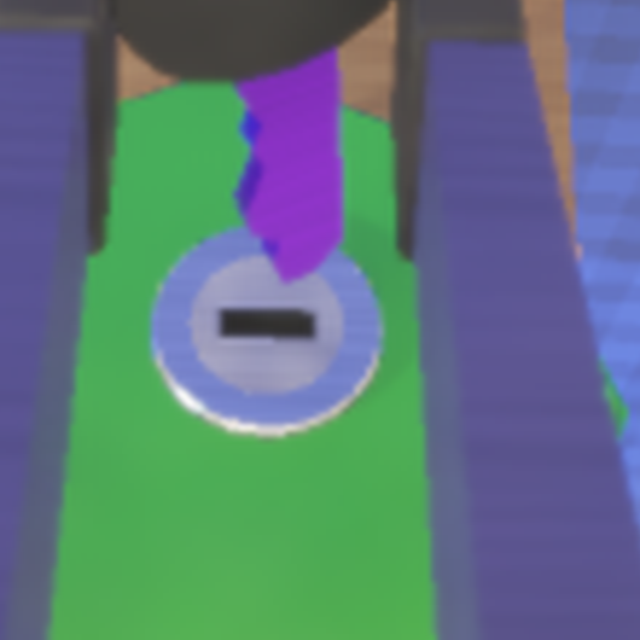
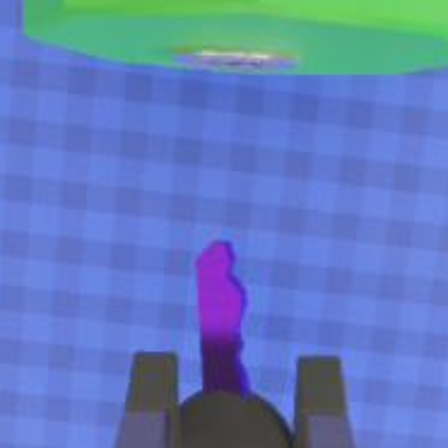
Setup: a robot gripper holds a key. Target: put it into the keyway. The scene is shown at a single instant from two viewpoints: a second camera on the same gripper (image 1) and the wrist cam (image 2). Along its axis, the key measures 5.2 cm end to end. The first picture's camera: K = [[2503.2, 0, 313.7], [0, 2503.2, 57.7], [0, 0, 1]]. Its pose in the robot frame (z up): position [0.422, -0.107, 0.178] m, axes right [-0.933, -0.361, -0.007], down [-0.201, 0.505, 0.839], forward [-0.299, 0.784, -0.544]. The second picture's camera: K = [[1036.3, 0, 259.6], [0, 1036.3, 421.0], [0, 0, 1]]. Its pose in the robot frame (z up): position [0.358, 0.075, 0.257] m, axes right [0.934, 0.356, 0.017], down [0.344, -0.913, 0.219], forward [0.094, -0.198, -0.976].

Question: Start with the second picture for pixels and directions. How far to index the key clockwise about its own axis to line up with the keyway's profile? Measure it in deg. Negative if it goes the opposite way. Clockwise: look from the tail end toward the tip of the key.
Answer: +25
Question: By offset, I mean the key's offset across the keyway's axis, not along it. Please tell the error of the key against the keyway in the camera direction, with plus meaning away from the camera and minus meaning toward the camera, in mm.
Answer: -9.9 mm
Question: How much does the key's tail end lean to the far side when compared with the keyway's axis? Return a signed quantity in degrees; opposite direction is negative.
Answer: +9
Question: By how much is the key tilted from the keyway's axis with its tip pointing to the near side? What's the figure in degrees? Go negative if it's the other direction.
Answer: +9
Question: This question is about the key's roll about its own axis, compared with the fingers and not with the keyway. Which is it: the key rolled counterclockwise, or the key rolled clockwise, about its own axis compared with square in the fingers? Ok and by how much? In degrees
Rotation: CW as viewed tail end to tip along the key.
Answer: counterclockwise, 25°
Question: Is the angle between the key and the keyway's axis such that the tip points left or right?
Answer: left
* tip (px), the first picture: (291, 268)
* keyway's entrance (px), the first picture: (267, 323)
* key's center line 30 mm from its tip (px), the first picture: (277, 23)
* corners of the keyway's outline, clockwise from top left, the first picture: (218, 307), (316, 310), (316, 340), (217, 337)
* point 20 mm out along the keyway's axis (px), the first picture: (275, 221)
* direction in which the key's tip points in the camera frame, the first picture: [0.03, 0.67, 0.74]
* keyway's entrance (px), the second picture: (234, 63)
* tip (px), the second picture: (220, 241)
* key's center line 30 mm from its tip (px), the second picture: (228, 407)
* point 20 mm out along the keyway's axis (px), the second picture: (230, 182)
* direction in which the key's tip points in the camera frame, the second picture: [-0.03, -0.93, -0.37]
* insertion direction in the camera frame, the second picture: [0.05, -0.97, -0.22]
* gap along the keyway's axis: 29.9 mm
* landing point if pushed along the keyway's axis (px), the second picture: (227, 56)
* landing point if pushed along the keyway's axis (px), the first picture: (278, 419)
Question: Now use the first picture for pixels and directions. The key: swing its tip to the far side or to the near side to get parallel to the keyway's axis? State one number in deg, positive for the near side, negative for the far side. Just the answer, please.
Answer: -9
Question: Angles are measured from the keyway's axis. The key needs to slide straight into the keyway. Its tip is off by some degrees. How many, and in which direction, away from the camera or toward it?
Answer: 9 degrees, toward the camera.
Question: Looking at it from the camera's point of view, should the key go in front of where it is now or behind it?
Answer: behind
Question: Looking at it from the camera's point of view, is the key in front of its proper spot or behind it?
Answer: front
